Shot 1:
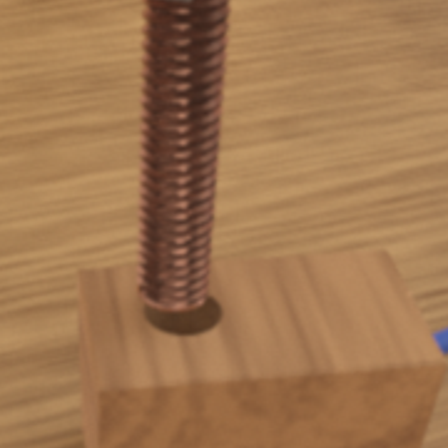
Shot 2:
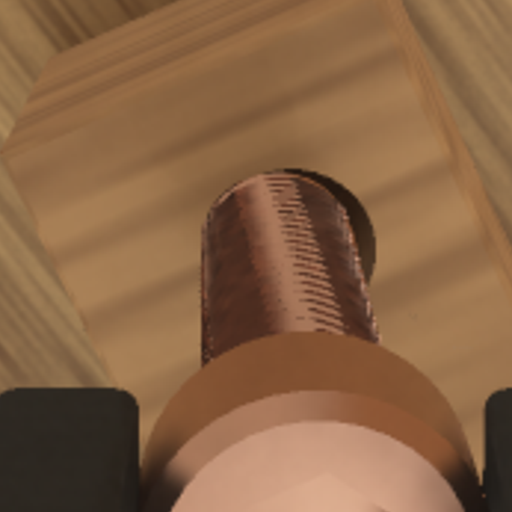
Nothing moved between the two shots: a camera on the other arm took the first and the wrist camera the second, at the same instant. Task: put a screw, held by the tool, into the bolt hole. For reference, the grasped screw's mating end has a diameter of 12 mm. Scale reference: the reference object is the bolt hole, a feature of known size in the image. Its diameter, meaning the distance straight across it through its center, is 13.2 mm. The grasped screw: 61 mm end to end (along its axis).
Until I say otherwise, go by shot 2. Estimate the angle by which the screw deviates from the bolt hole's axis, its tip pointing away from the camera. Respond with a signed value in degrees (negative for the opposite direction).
0.8
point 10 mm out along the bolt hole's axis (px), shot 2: (291, 289)
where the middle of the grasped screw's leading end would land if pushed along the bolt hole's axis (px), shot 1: (171, 313)
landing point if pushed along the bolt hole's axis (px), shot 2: (277, 229)
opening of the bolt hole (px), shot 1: (182, 311)
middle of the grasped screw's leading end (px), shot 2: (277, 244)
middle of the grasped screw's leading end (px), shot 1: (172, 292)

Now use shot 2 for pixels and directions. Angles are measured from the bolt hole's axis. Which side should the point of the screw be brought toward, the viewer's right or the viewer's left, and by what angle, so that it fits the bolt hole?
The viewer's right, 2.5°

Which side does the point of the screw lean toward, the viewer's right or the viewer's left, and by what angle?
The viewer's left, 2.5°
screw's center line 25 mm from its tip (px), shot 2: (289, 348)
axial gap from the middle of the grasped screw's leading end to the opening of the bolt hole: 4.1 mm

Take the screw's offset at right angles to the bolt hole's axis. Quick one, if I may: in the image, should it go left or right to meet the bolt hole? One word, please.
right

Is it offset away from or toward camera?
Toward
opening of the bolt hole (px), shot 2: (292, 250)
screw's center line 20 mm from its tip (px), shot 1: (178, 176)
